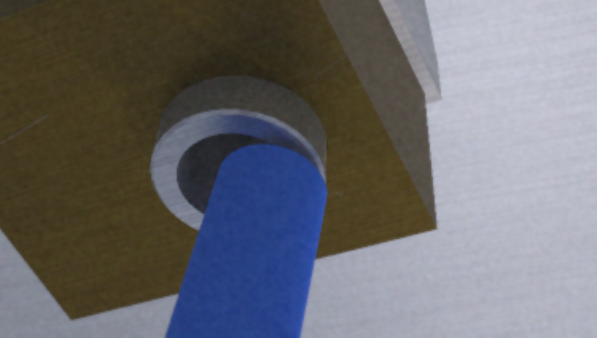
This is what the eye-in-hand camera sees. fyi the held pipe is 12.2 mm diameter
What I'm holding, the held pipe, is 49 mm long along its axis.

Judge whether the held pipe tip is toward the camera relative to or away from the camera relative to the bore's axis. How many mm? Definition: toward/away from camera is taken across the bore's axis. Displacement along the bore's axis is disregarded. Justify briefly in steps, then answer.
Leading end at (271, 187), bore at (236, 180)
Gap along the axis ≈ 0.8 mm
Pushed straight in, it lands at (272, 181)
Its miss has a component of 3.0 px toward the camera
Scale that way ≈ 6.64 px/mm
Offset = 3.0 / 6.64 = 0.5 mm
Final answer: toward, 0.5 mm
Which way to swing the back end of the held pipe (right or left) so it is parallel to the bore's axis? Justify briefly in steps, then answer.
Leading end at (271, 187)
20 mm back along its center line: (234, 332)
If it were straight, that would be at (257, 336)
The difference has a component of 23.5 px left
At about 10.65 px/mm, that's 23.5 / 10.65 = 2.2 mm
Its back end leans asin(2.2 / 20) = 6° that way, so its leading end points right
Final answer: right
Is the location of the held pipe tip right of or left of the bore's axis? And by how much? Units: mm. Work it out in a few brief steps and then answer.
Leading end at (271, 187), bore at (236, 180)
Gap along the axis ≈ 0.8 mm
Pushed straight in, it lands at (272, 181)
Its miss has a component of 35.5 px right
Scale that way ≈ 9.01 px/mm
Offset = 35.5 / 9.01 = 3.9 mm
Final answer: right, 3.9 mm
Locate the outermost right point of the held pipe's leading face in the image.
(326, 198)
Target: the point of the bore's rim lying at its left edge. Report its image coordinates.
(176, 172)
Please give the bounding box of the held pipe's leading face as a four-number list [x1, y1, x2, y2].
[217, 144, 326, 227]
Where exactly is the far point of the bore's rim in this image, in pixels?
(232, 223)
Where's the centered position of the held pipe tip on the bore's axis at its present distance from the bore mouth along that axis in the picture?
(235, 185)
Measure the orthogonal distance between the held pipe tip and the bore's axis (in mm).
4.0 mm
